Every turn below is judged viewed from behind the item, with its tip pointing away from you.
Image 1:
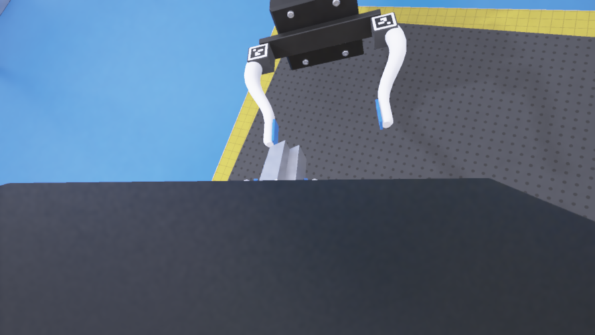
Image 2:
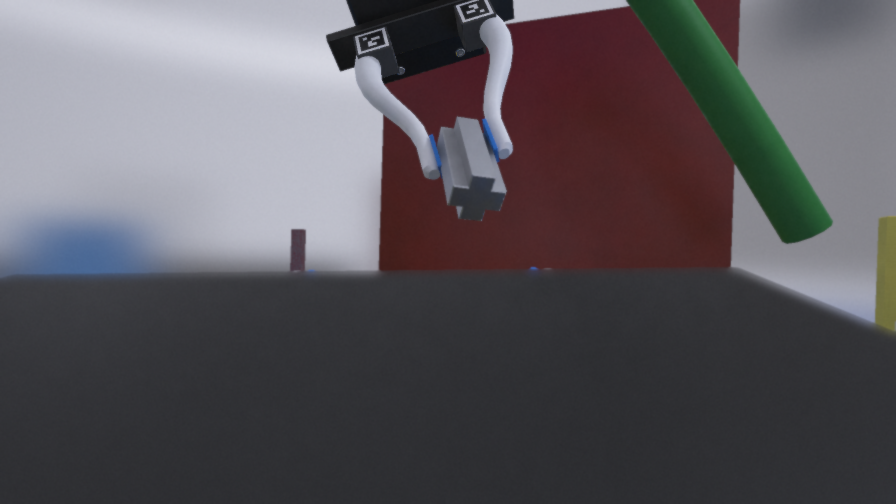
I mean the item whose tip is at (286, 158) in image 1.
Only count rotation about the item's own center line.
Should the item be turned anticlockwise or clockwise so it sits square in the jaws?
Clockwise
